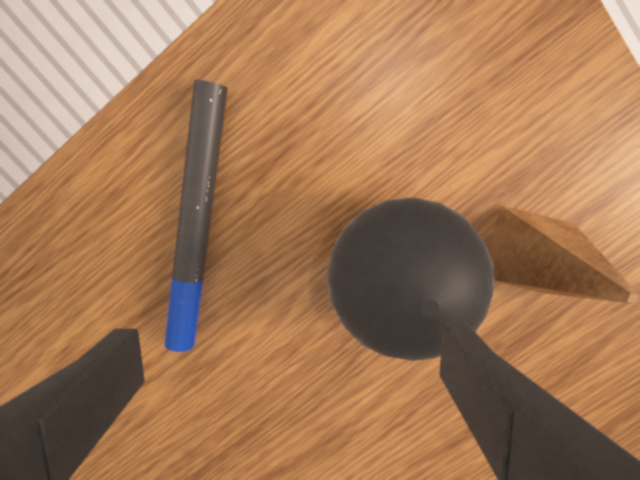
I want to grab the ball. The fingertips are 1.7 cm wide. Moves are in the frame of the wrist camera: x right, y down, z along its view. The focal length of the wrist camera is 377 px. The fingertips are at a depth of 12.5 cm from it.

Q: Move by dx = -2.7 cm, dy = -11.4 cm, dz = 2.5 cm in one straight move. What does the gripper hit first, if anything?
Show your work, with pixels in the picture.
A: Path of the gripper's tip: (291, 353) to (228, 47)
Height above the table: 8.9 cm to 4.0 cm
Nothing is in the way.
Answer: Nothing
